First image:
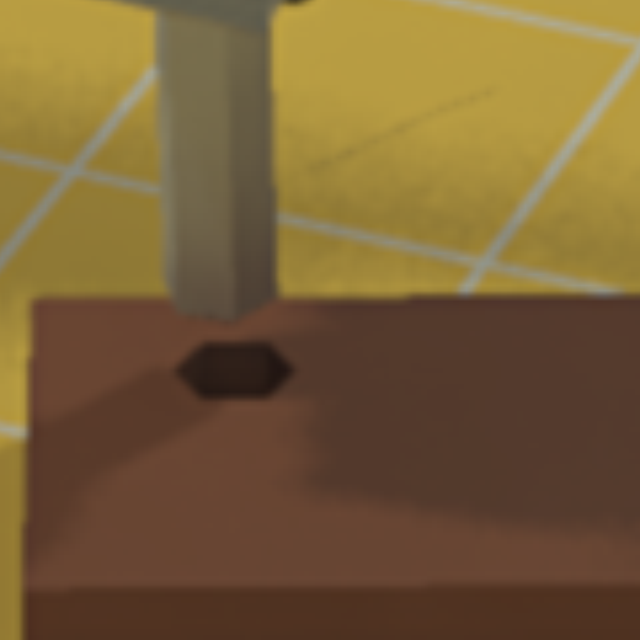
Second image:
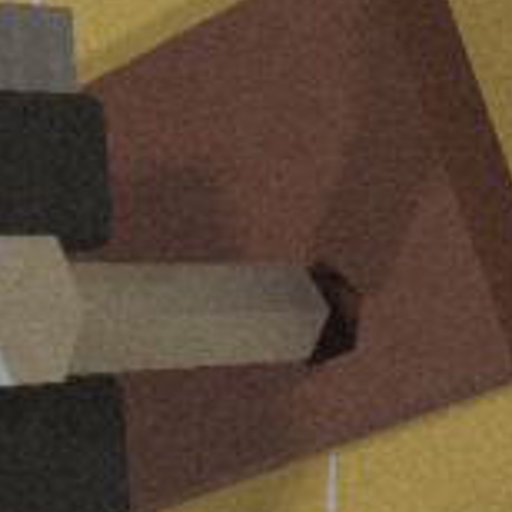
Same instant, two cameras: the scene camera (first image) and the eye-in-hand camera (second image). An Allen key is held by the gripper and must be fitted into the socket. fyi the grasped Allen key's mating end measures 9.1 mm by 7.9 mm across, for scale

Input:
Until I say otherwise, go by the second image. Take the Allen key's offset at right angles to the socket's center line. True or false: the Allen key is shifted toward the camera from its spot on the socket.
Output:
True
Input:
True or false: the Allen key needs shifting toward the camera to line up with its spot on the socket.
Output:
False
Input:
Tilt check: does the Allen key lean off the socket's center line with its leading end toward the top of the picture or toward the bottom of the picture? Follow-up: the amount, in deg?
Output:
1.3° down
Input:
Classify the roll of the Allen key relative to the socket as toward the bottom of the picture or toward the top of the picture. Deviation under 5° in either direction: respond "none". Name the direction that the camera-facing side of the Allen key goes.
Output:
down
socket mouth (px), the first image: [235, 370]
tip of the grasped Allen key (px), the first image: [221, 294]
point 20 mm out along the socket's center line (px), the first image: [232, 147]
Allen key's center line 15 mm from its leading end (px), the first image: [216, 127]
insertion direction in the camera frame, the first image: [0.00, 0.81, 0.58]
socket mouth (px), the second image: [317, 313]
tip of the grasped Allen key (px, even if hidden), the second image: [285, 313]
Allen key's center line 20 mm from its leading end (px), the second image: [151, 317]
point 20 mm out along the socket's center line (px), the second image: [189, 323]
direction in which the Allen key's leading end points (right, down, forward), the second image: [0.62, 0.00, 0.78]
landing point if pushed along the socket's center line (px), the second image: [326, 310]
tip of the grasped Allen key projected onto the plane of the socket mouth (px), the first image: [222, 370]
